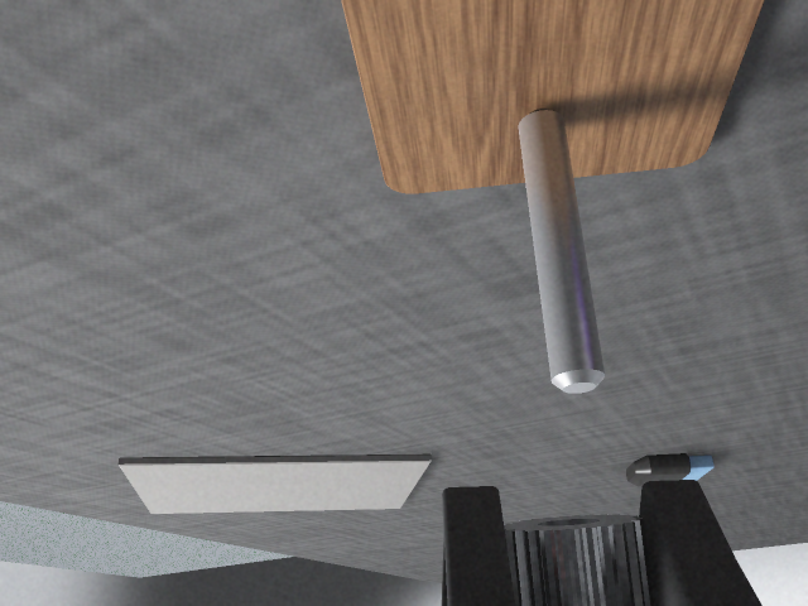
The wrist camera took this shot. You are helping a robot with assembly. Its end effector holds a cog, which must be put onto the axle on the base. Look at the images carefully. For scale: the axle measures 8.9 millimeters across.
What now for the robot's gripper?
Swing the cog's rear end 15° to the near side, pivoting on its leading end. Shift the cog 4.7 mm right and 2.3 mm to the near side. Then push it straight on.
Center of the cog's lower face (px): (568, 522)
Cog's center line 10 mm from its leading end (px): (575, 587)
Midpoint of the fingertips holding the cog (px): (568, 522)
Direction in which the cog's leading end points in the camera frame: [-0.08, -0.98, 0.18]
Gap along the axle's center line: 21.1 mm
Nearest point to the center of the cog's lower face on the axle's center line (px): (598, 517)
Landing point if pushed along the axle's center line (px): (552, 395)
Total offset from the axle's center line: 5.2 mm
